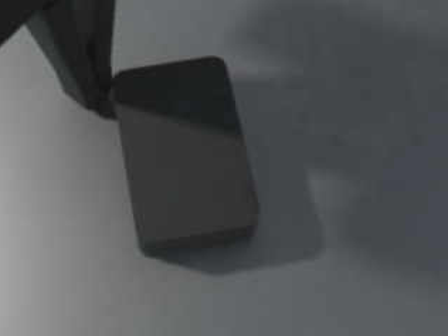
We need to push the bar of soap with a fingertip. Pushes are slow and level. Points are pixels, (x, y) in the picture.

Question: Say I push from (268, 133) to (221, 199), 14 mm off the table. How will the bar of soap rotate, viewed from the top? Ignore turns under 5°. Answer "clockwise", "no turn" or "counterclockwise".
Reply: clockwise

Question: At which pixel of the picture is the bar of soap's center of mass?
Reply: (183, 154)
